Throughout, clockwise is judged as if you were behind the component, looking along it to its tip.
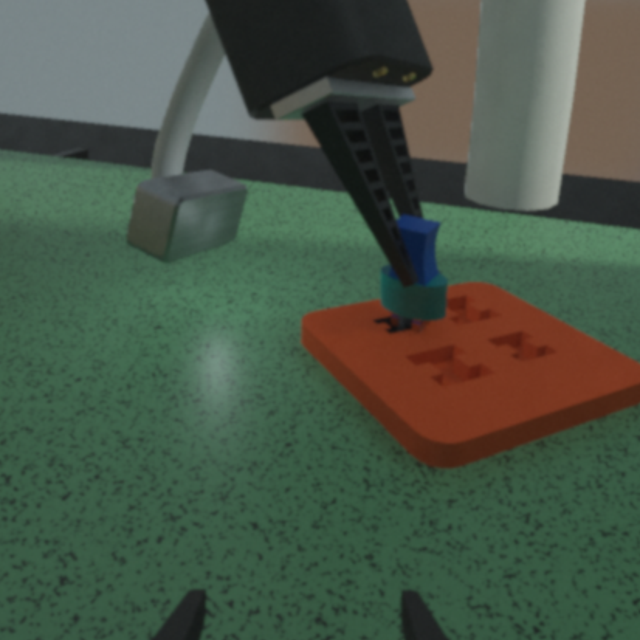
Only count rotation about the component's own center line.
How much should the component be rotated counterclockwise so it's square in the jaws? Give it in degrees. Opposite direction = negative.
+8
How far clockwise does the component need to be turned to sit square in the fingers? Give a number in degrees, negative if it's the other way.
-8
